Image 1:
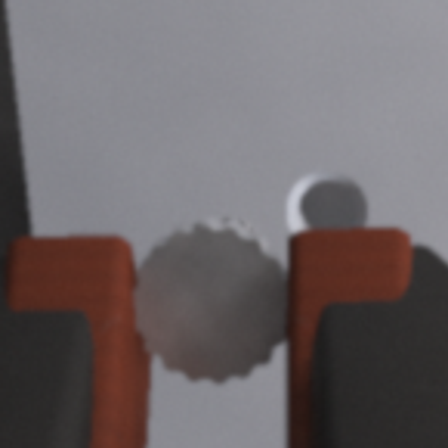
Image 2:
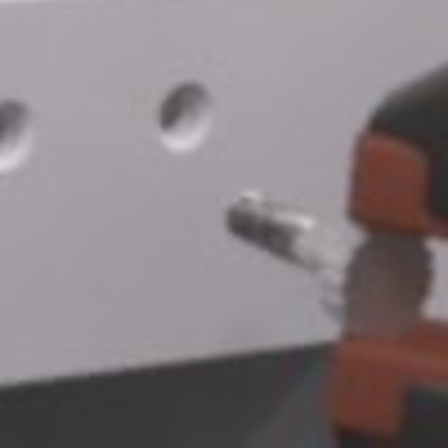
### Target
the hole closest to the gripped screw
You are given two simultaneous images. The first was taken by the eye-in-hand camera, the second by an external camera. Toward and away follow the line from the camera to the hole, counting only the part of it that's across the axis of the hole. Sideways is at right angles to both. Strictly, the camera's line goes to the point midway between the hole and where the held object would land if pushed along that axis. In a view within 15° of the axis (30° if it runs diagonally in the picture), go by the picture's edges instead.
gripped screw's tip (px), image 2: [242, 214]
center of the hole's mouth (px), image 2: [185, 116]
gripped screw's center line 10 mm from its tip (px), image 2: [321, 250]
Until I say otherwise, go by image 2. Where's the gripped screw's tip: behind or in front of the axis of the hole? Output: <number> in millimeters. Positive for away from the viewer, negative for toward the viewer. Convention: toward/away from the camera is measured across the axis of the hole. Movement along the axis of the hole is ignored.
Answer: 3
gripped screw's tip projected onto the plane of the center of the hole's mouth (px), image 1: [241, 226]
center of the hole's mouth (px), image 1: [327, 211]
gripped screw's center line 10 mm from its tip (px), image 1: [222, 277]
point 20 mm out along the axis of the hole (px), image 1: [318, 270]
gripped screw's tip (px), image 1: [234, 246]
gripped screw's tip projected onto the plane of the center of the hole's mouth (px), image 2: [186, 188]
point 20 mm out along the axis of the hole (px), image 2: [343, 186]
